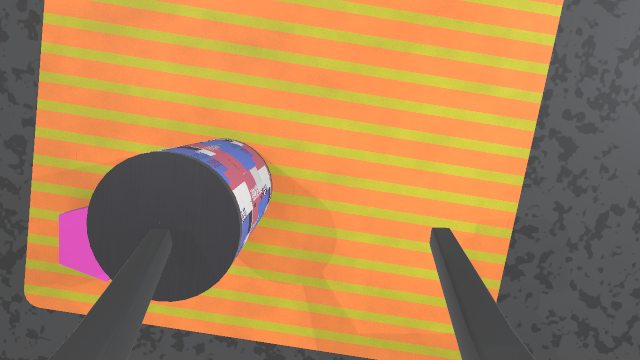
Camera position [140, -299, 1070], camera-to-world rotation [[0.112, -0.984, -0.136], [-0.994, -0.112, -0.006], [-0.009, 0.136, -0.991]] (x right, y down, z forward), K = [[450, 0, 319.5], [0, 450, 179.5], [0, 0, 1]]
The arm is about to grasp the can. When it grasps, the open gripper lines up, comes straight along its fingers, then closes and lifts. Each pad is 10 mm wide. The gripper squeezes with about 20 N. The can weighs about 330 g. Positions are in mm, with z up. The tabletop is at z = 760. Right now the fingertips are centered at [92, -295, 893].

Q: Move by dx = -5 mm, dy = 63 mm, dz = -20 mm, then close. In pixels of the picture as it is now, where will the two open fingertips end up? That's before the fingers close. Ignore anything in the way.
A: [45, 220] and [279, 218]

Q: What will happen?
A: It's held firmly, and lifts cleanly.

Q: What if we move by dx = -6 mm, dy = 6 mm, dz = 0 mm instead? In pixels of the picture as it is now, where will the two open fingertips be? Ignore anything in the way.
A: [153, 249] and [412, 247]

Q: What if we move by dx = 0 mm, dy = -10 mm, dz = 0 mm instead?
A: [195, 239] and [455, 238]

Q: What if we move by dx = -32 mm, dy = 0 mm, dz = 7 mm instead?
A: [159, 319] and [422, 317]

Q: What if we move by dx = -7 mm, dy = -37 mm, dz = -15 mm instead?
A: [265, 251] and [504, 250]

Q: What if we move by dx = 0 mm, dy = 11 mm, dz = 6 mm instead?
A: [137, 237] and [404, 235]

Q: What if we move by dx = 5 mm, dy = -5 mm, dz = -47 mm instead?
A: [213, 203] and [421, 202]

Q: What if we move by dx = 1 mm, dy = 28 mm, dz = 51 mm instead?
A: [17, 269] and [375, 267]
